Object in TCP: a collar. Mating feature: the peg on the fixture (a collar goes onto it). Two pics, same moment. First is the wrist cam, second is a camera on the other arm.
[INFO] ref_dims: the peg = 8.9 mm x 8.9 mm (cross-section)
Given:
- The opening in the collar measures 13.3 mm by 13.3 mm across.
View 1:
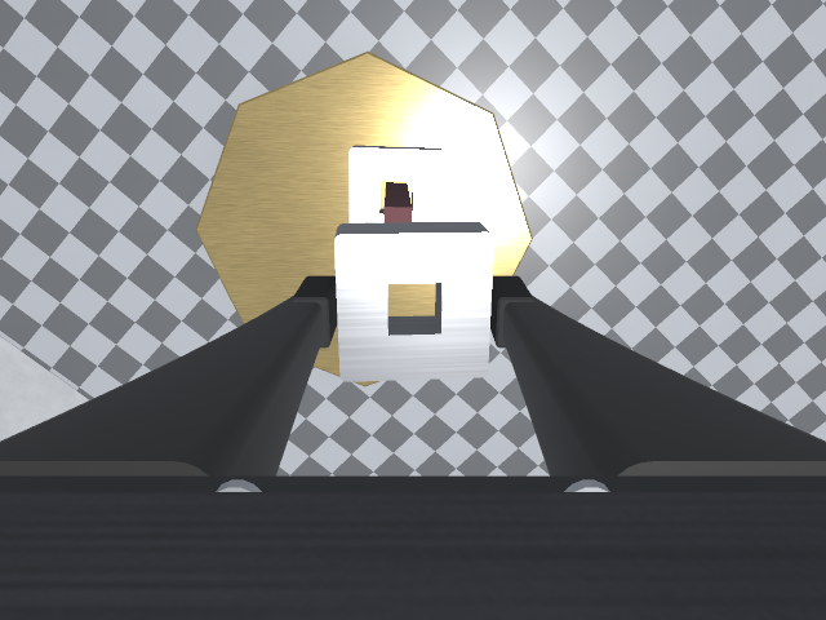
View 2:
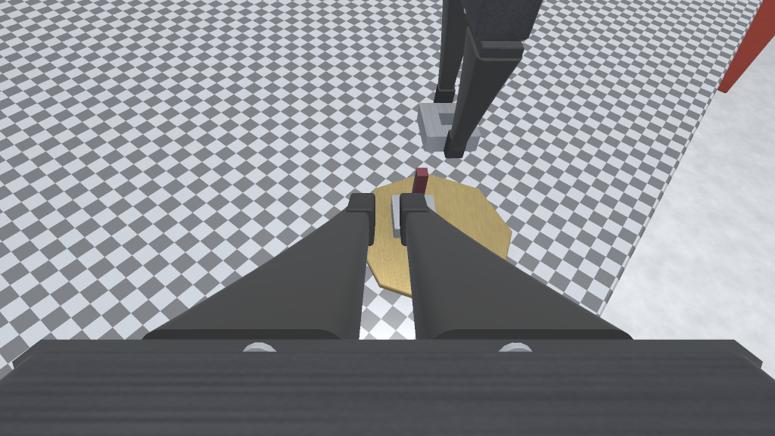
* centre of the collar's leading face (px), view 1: (410, 292)
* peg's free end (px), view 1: (397, 221)
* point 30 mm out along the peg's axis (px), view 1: (399, 241)
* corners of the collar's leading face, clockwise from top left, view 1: (336, 223), (483, 221), (478, 355), (342, 360)
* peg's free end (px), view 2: (422, 171)
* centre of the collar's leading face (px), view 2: (445, 134)
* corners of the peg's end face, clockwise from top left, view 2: (416, 167), (427, 167), (428, 175), (417, 175)
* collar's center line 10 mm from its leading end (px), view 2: (448, 123)
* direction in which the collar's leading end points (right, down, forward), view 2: [-0.07, 0.63, 0.77]
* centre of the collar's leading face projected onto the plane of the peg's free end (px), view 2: (437, 168)
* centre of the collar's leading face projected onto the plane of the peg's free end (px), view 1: (407, 259)

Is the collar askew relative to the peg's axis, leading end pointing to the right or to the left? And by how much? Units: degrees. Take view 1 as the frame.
3° left

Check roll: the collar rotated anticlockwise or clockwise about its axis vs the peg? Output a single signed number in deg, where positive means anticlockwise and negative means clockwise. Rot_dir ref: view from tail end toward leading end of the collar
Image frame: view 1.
2

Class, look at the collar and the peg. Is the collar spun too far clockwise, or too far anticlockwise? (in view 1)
anticlockwise

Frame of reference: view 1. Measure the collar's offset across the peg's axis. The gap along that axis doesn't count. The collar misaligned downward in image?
Yes

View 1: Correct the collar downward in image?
No

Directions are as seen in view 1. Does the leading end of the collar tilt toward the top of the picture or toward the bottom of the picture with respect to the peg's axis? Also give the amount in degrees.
0°

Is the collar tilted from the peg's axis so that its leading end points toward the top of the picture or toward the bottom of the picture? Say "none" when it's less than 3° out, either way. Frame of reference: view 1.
none
